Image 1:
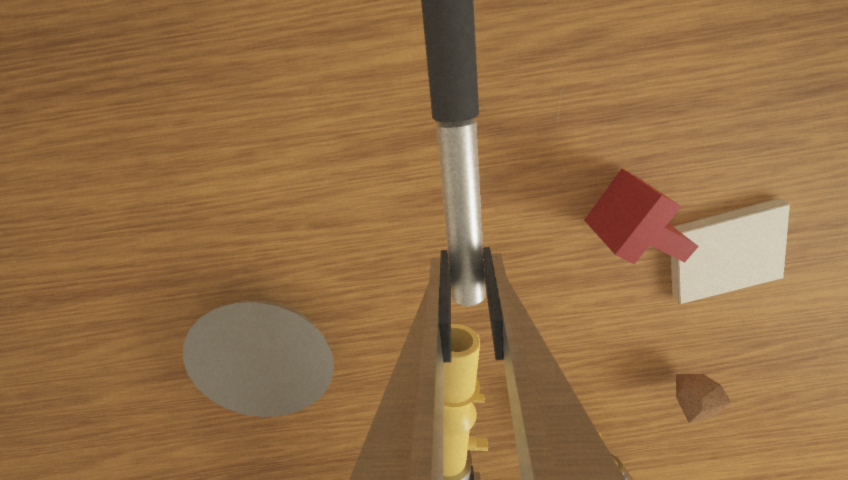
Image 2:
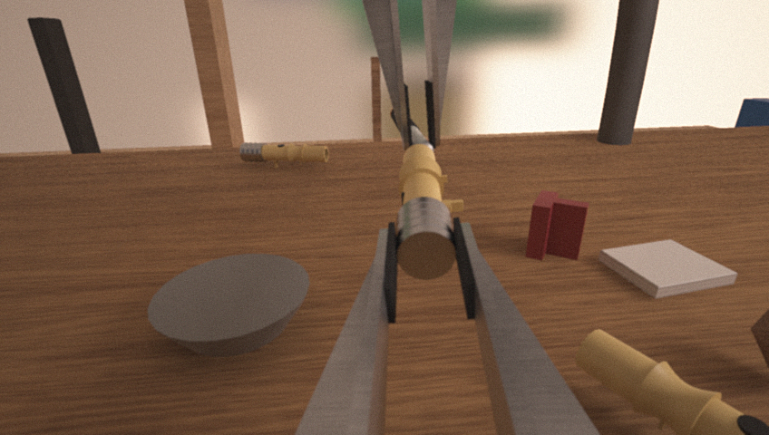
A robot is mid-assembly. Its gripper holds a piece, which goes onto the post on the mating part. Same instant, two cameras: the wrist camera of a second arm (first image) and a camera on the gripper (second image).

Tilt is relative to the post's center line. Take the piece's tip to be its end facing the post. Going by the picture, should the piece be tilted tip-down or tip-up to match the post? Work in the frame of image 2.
tip-down
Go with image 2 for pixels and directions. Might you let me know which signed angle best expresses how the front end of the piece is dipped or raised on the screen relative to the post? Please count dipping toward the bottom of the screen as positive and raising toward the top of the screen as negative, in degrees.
-6°
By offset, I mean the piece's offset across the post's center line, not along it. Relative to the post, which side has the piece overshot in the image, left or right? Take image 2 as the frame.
Left
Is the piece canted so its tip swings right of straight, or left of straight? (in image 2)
Right
